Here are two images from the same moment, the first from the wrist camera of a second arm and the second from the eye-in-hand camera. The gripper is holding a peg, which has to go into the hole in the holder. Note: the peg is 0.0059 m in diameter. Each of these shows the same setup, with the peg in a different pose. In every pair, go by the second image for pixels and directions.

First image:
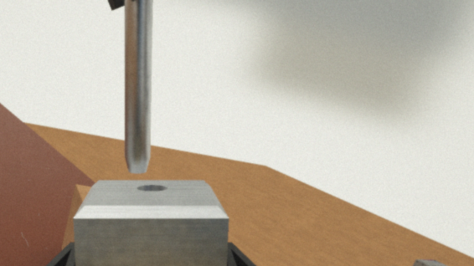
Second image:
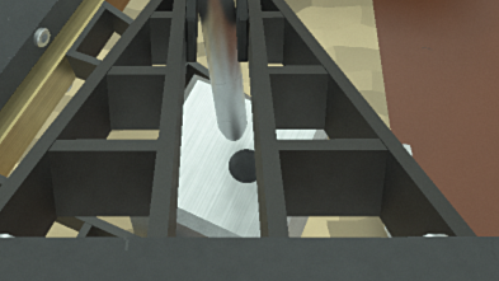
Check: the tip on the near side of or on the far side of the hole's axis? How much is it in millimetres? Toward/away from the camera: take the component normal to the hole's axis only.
far side, 5.0 mm
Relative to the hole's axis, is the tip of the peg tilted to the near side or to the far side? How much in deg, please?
0°
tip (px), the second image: (233, 131)
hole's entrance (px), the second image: (246, 165)
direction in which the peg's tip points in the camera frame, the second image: [0.09, 0.66, 0.74]

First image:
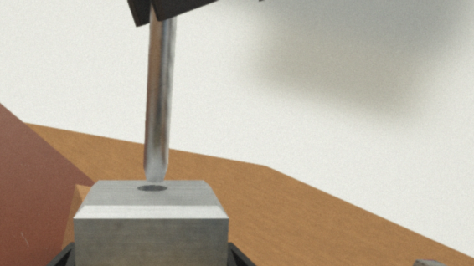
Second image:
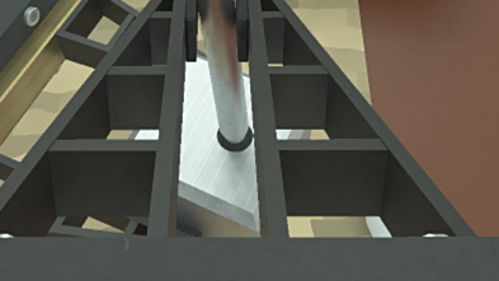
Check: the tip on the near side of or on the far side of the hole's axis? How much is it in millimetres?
near side, 0.7 mm
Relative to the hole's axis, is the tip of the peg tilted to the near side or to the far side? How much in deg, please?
far side, 1°
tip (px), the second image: (234, 134)
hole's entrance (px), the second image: (234, 135)
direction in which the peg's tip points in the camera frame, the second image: [0.10, 0.67, 0.73]
